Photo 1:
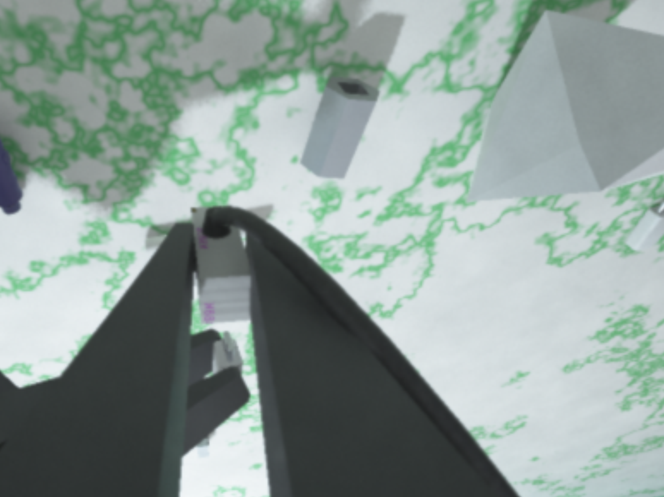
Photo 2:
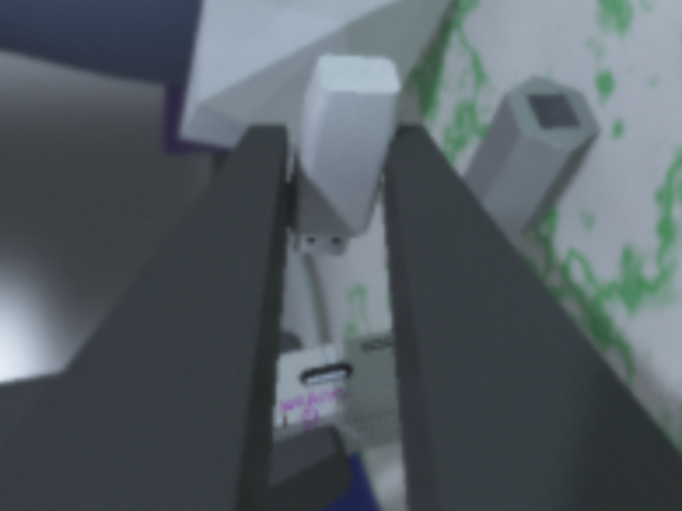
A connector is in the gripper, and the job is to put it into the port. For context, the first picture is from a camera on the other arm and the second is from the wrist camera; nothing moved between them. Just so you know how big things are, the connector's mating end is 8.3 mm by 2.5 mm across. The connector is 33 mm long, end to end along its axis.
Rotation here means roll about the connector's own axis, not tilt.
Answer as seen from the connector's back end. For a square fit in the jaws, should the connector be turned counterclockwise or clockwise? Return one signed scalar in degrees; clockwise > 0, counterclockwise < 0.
6
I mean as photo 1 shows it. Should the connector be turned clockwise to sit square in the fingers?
no
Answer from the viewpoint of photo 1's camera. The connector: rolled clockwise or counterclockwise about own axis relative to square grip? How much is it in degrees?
6 degrees clockwise
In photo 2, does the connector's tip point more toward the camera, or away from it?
away
